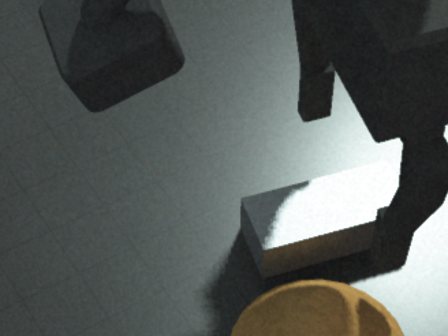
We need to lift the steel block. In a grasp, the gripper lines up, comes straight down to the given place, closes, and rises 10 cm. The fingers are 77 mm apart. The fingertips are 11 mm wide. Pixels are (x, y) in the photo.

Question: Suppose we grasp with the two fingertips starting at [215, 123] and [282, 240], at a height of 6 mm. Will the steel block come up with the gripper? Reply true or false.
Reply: false
